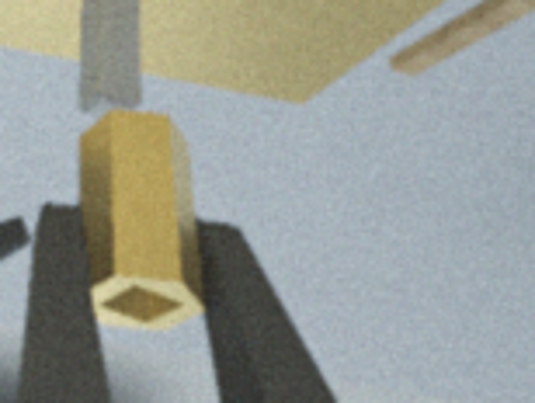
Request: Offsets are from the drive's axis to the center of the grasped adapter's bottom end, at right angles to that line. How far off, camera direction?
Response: 10.6 mm too close to the camera.
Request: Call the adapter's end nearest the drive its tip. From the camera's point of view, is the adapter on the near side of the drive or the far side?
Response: The near side.
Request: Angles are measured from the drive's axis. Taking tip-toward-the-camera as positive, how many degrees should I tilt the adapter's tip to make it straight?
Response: 12 degrees
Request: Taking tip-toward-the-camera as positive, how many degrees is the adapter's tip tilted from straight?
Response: -12 degrees
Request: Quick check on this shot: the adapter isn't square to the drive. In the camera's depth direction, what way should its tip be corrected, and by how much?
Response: Toward the camera, 12°
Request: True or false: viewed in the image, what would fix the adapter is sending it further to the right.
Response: False
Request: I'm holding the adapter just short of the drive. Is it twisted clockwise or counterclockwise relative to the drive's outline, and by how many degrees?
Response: Clockwise, 6 degrees.
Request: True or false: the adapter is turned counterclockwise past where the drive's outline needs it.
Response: False
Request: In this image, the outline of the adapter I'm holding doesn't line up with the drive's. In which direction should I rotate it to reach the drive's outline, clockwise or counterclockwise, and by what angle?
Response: Counterclockwise, 6°.
